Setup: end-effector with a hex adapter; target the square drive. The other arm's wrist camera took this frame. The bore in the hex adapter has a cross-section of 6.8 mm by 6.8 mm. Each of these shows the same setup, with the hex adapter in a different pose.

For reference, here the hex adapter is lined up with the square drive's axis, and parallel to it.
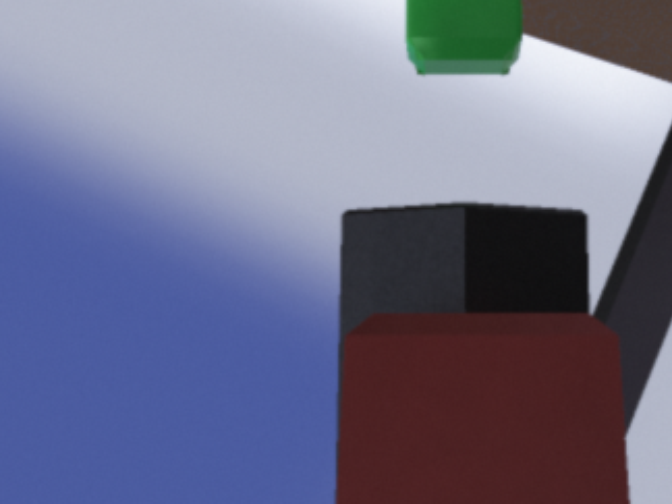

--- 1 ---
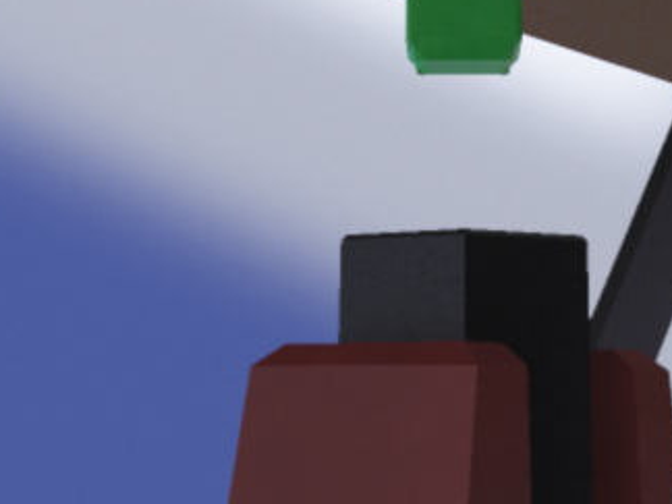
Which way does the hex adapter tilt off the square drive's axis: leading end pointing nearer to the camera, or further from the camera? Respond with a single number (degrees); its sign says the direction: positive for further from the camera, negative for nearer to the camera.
-0.1

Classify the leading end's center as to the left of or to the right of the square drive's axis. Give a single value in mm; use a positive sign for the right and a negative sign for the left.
0.0
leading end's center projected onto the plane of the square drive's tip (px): (463, 67)

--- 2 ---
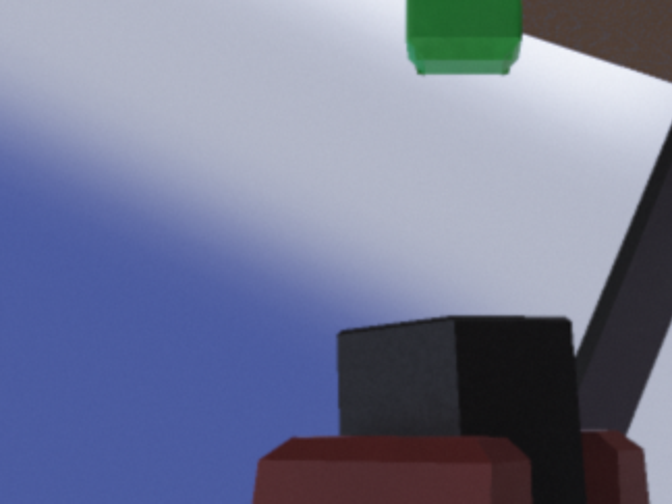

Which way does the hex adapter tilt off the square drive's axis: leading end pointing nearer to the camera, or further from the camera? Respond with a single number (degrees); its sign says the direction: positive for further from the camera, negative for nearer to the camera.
4.4

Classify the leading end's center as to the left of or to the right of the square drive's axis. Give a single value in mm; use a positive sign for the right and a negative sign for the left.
-0.5
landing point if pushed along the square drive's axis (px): (454, 85)

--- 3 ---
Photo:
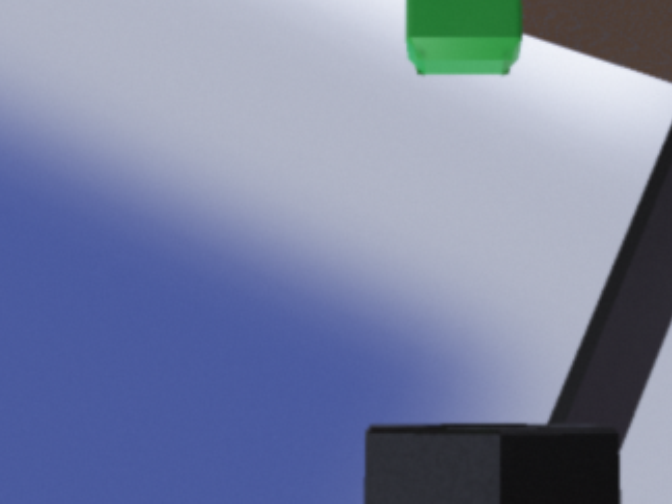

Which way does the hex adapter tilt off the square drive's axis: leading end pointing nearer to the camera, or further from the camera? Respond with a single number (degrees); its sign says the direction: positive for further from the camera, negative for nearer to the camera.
0.0

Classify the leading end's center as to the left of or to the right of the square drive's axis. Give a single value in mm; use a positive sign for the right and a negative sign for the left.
1.2
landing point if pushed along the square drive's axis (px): (485, 70)

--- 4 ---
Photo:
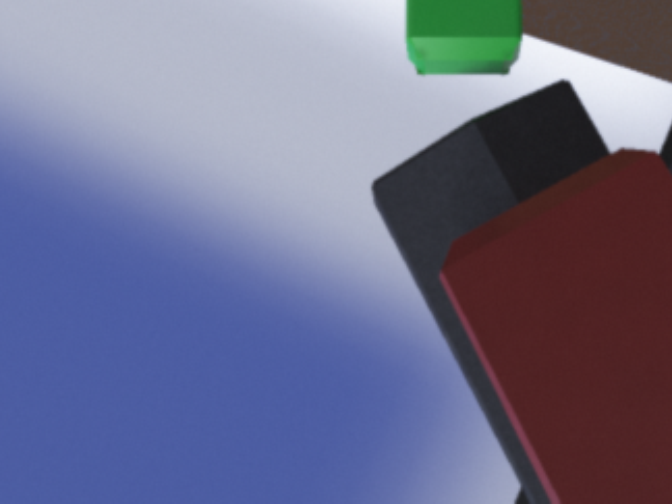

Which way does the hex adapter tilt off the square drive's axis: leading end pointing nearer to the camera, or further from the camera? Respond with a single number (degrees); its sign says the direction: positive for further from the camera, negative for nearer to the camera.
-0.7

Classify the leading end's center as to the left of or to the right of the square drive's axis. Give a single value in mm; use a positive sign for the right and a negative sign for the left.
0.2
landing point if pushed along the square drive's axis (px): (466, 87)

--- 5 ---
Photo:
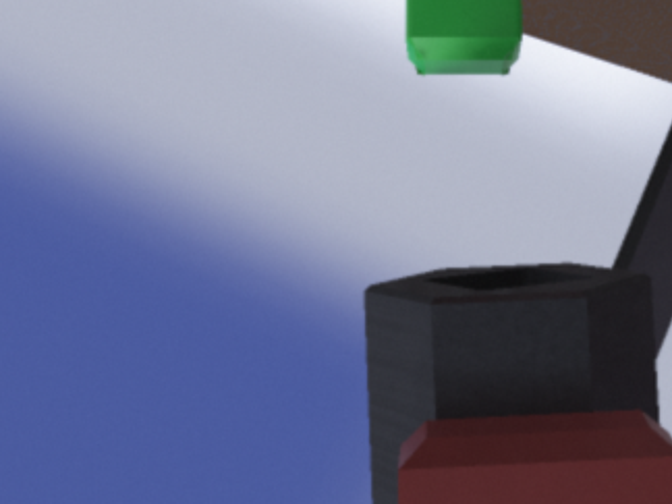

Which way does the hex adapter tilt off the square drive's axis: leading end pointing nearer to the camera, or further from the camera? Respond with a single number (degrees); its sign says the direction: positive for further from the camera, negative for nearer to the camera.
-10.5

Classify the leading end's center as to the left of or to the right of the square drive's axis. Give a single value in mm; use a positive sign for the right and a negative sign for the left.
2.2
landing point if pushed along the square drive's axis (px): (504, 54)

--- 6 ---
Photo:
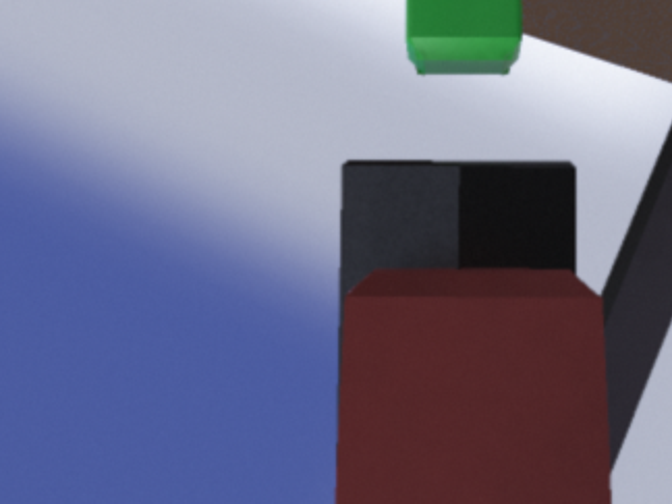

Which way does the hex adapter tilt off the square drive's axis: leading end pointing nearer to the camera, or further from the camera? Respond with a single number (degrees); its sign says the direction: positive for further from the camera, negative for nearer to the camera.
-7.6

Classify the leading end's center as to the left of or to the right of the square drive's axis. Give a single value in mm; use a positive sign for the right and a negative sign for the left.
-0.3
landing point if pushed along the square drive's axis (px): (458, 78)

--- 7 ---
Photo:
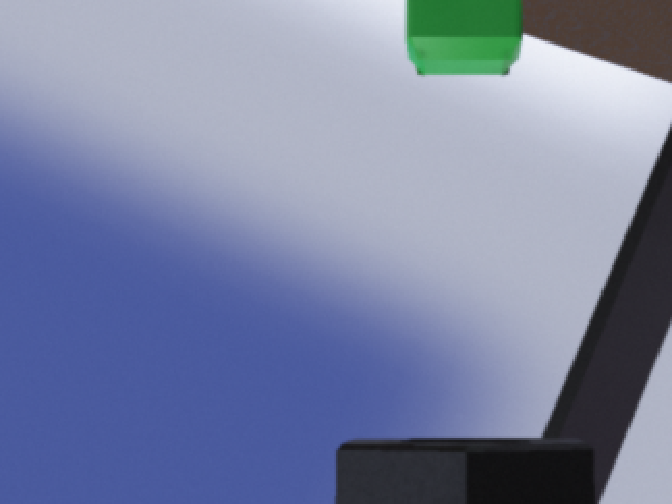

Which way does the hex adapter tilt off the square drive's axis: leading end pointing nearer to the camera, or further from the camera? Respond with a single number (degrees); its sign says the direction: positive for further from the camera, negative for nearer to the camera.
-0.1

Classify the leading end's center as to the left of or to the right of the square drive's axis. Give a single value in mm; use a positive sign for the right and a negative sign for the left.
0.0
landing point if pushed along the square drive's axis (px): (463, 67)
